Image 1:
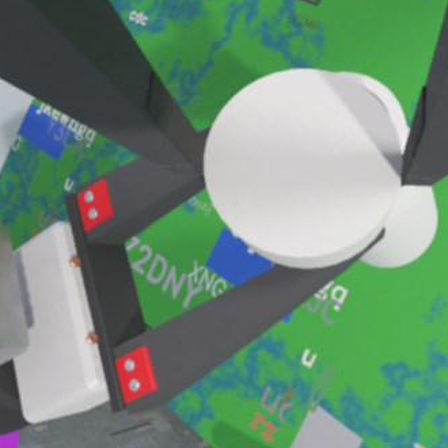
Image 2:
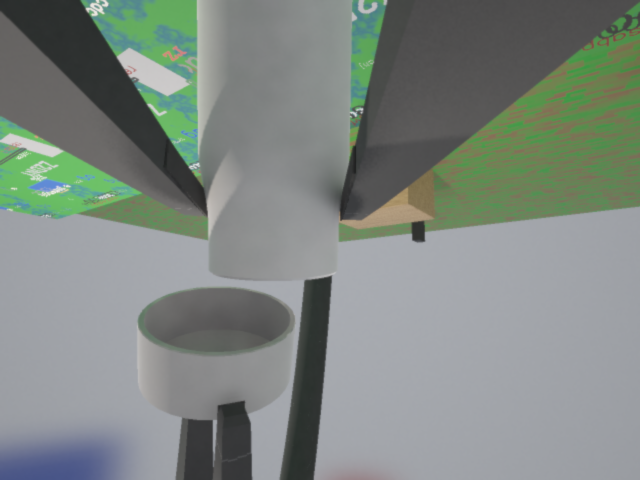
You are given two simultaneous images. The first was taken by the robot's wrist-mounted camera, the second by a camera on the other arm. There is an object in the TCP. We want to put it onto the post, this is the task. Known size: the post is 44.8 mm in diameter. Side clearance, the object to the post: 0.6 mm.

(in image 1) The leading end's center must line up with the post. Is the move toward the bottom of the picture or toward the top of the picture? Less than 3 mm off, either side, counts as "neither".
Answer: Up

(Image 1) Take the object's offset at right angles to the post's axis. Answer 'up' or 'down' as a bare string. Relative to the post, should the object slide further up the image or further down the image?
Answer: up

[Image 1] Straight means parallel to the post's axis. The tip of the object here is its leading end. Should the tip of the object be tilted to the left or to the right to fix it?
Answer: The tip should be tilted to the right.

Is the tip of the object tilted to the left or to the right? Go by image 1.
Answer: The tip is tilted to the left.

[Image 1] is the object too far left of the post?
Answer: yes

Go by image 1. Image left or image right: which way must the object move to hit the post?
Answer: Image right
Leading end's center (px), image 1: (309, 182)
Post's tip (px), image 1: (335, 134)
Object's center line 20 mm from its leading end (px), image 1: (304, 159)
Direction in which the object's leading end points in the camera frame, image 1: [-0.03, 0.25, 0.97]
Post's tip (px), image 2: (274, 270)
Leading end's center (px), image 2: (220, 314)
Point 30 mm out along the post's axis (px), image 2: (273, 354)
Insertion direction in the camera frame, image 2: [0.01, -1.00, -0.07]
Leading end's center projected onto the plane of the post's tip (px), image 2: (220, 275)
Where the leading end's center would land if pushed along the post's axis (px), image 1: (321, 194)

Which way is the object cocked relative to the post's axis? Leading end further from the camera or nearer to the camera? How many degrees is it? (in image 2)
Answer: Nearer, 12°
